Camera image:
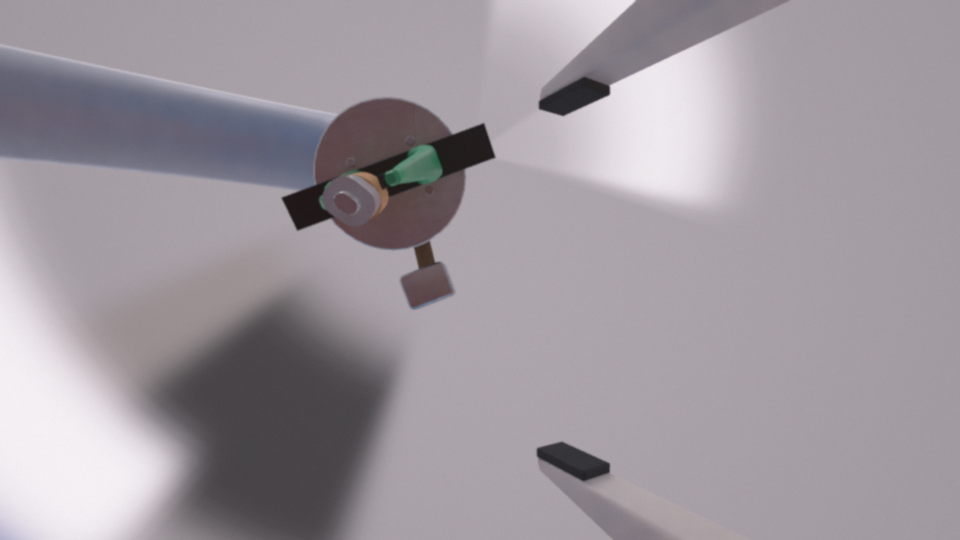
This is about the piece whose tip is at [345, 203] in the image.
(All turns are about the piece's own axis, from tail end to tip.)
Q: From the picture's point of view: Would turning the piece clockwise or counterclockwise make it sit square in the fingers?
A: Clockwise
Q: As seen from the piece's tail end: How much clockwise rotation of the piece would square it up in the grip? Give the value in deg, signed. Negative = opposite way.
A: -31
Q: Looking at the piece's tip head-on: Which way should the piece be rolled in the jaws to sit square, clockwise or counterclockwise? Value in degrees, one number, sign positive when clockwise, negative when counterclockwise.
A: +31
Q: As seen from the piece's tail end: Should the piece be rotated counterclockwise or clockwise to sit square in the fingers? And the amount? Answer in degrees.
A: 31 degrees counterclockwise
